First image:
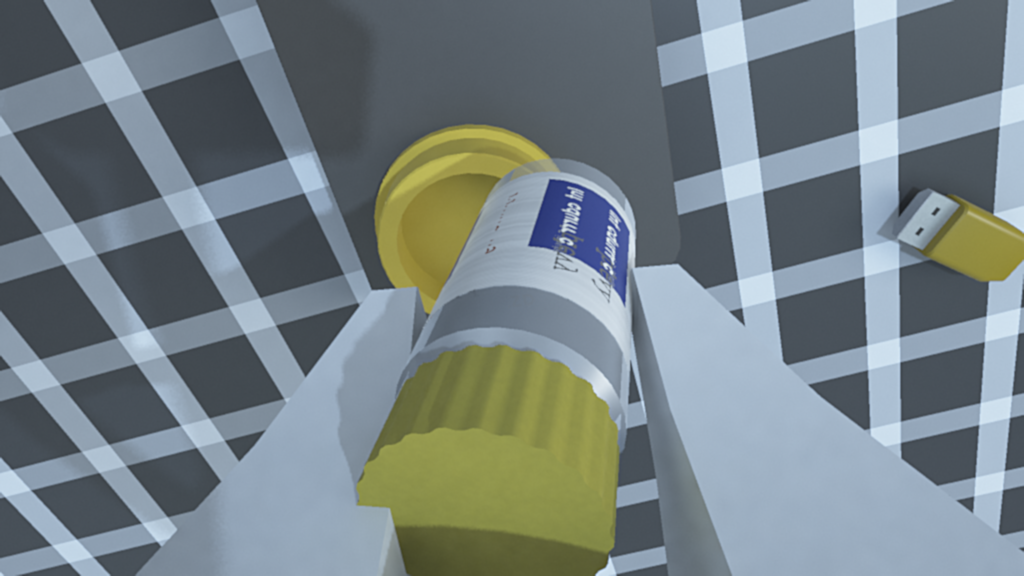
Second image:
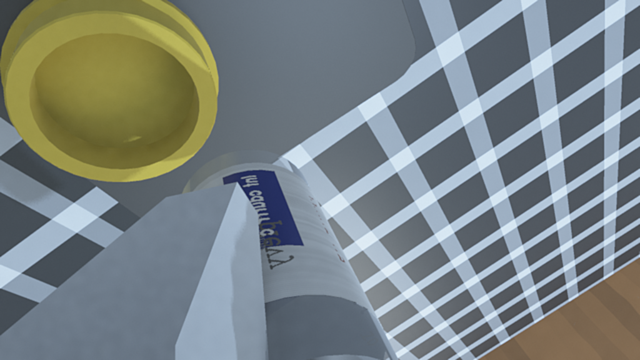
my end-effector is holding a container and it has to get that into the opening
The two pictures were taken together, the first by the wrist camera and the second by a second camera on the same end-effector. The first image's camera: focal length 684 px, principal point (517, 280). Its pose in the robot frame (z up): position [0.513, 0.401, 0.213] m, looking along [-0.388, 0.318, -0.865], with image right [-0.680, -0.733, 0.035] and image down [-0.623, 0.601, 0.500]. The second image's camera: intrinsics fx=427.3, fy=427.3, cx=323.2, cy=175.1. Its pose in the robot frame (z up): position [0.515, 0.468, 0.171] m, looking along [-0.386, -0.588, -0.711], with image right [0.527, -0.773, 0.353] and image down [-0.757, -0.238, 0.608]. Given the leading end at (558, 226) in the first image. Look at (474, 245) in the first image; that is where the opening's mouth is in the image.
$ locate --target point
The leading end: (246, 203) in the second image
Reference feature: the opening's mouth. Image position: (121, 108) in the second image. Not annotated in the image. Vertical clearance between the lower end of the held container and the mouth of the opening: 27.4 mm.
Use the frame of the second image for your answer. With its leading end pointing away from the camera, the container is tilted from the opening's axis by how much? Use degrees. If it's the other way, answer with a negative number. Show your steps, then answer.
If it were straight, the container would be seen about 44° from end-on
It's seen about 33° from end-on
Its tail end leans 44 - 33 = 11° closer to the camera, so its leading end points farther from the camera
Answer: +11
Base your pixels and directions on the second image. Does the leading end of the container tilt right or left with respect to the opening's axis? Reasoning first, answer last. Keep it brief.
Leading end at (246, 203)
30 mm back along its center line: (272, 310)
If it were straight, that would be at (289, 329)
The difference has a component of 15.9 px left
At about 6.66 px/mm, that's 15.9 / 6.66 = 2.4 mm
Its tail end leans asin(2.4 / 30) = 5° that way, so its leading end points right
Answer: Right
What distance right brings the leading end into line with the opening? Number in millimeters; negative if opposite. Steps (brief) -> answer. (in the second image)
Leading end at (246, 203), opening at (121, 108)
Gap along the axis ≈ 27.4 mm
Pushed straight in, it lands at (221, 132)
Its miss has a component of 93.9 px right
Scale that way ≈ 4.45 px/mm
Offset = 93.9 / 4.45 = 21.1 mm
Answer: -21.1
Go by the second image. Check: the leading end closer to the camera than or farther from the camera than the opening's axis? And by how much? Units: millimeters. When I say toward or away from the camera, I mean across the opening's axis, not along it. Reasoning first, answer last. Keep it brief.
The second image: leading end at (246, 203), opening at (121, 108)
The first image: leading end at (558, 226), opening at (474, 245)
Let g be the gap along the axis, d the offset away from the second image's camera, and s the offset to the right in the second image
s ≈ 21.1 mm
In the second image it looks 18.5 mm out along the axis: 0.49 g + 0.85 d - 0.18 s = 18.5
In the first image it looks 14.4 mm across the axis (right is positive): 0.98 d + 0.2 s = 14.4
Solving: g = 27.5 mm, d = 10.4 mm
Answer: Farther, 10.4 mm
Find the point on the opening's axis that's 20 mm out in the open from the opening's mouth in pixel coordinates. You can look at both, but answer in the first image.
(472, 292)
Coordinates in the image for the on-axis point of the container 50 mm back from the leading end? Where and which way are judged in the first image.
(506, 428)
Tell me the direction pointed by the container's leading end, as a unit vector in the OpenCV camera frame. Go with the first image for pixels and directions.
[0.17, -0.52, 0.84]
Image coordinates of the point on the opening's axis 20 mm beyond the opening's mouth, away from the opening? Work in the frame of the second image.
(122, 161)
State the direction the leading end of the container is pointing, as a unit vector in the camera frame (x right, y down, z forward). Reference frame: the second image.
[-0.28, -0.47, 0.84]
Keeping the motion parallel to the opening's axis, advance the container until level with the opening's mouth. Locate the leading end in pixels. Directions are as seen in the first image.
(547, 169)
